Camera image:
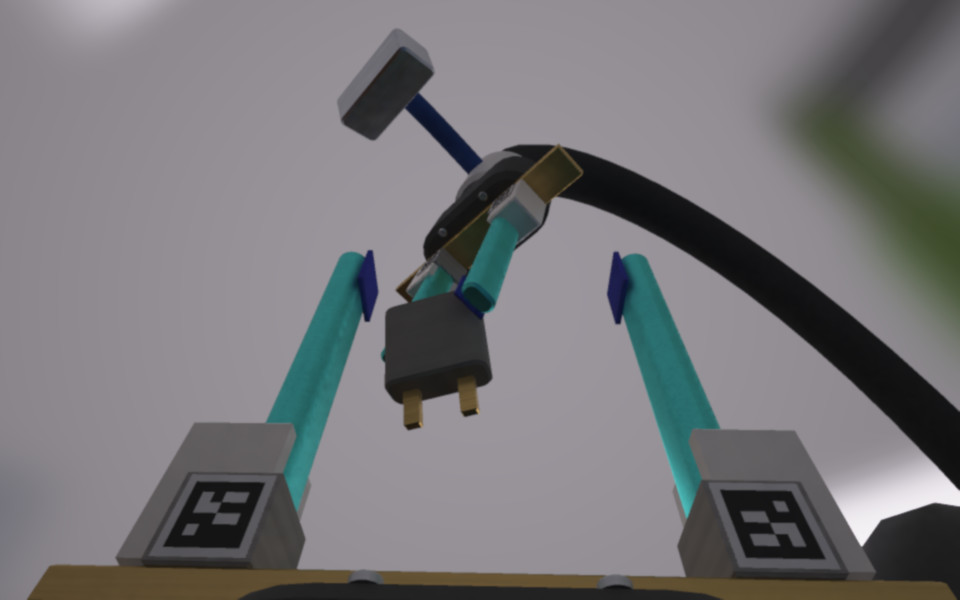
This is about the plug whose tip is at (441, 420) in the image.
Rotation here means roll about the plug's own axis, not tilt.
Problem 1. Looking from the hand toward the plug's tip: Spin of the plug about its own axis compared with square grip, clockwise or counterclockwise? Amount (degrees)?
31° counterclockwise
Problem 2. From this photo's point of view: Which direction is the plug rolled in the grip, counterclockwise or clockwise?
clockwise
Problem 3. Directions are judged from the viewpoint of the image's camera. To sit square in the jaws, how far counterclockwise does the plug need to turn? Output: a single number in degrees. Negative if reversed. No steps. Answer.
31
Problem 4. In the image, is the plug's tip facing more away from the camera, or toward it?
toward
